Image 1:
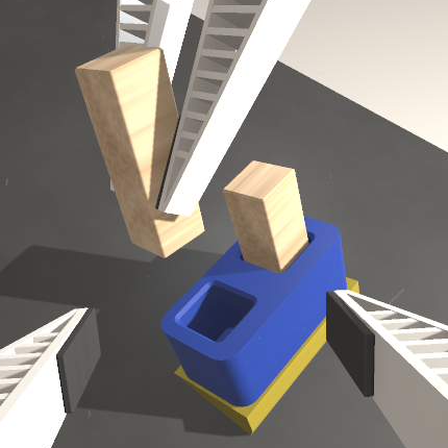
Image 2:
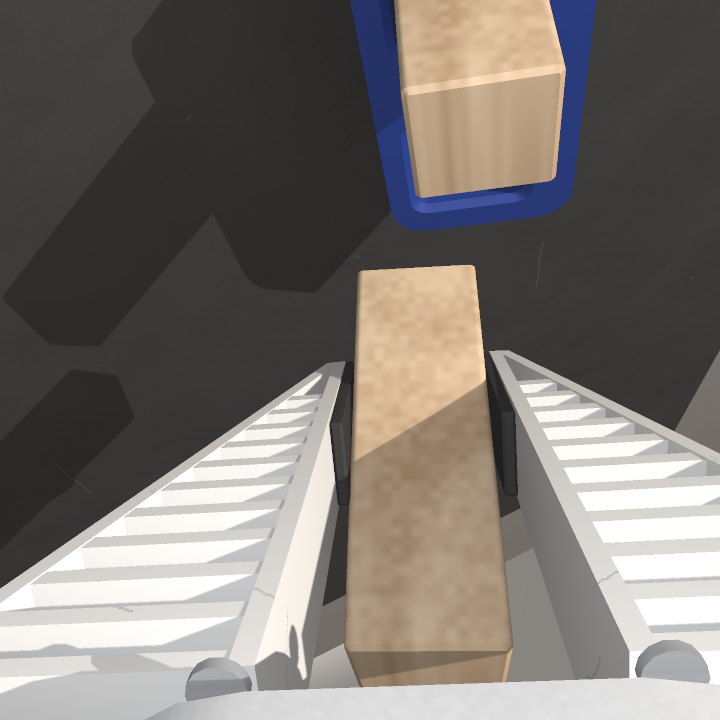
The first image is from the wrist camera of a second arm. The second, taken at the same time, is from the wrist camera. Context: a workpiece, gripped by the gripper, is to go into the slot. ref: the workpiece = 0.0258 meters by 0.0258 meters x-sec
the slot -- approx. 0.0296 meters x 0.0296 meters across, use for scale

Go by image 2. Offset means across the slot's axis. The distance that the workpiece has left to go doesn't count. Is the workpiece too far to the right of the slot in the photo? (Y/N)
N
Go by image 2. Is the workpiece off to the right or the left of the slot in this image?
The left
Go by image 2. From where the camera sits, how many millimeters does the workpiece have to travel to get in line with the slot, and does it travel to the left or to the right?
16.0 mm, to the right
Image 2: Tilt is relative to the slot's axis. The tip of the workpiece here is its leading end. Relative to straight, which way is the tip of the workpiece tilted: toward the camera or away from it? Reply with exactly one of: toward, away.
away
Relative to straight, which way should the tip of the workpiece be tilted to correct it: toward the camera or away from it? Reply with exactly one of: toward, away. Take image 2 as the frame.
toward
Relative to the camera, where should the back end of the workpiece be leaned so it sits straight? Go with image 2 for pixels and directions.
Away from the camera
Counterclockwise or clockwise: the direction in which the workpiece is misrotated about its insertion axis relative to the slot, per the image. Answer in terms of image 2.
clockwise
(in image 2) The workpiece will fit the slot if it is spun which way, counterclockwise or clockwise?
counterclockwise
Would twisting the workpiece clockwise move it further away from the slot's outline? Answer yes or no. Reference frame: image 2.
Yes
